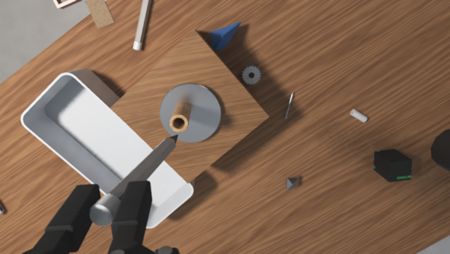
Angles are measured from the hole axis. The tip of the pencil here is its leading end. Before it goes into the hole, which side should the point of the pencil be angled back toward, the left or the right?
It should be angled back toward the left.
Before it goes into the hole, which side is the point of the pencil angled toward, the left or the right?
It's angled toward the right.
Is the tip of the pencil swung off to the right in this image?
Yes.
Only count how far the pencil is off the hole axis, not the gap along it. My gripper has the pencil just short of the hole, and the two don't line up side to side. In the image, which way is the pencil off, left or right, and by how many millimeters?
Right, 1.6 mm
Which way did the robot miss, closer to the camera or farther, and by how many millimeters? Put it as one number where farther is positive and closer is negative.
-9.1 mm
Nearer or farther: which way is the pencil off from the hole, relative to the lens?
Nearer
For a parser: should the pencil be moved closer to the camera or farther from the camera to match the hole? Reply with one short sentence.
It should be moved farther from the camera.
